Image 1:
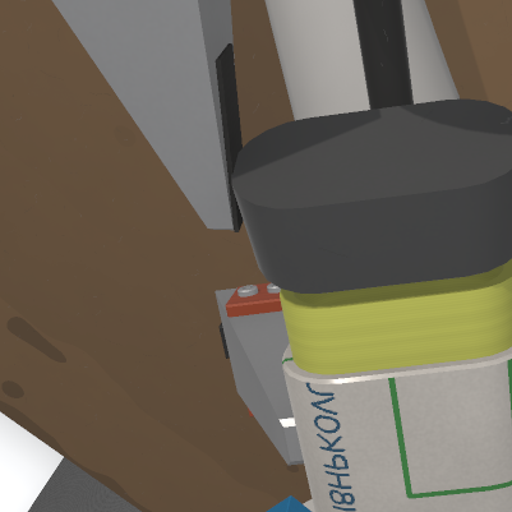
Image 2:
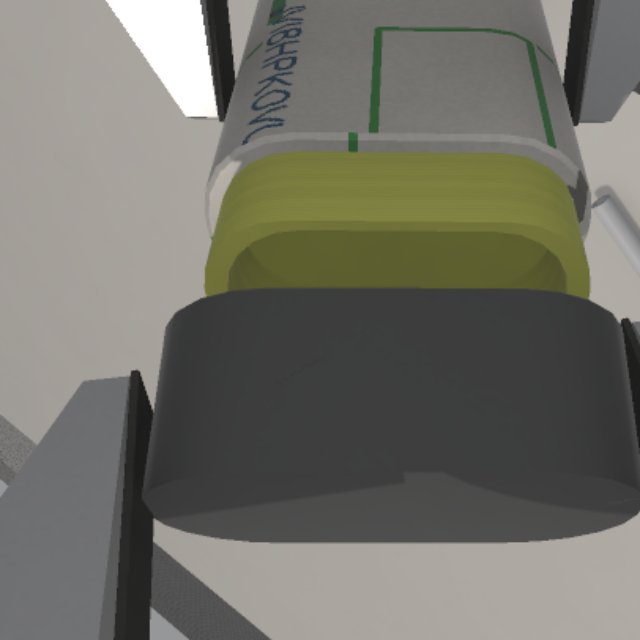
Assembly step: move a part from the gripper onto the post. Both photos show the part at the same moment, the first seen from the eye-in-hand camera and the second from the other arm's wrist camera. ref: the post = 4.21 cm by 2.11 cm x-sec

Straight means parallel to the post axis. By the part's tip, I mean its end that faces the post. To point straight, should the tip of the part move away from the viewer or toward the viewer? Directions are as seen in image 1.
toward
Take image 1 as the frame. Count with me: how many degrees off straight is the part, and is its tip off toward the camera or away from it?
19 degrees, away from the camera.
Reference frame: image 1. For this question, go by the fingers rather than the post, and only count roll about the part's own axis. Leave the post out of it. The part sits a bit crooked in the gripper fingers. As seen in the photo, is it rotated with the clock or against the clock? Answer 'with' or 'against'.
against
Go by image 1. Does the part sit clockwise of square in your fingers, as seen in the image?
No
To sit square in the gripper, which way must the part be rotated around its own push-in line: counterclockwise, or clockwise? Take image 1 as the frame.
It must be rotated clockwise, by 2 degrees.
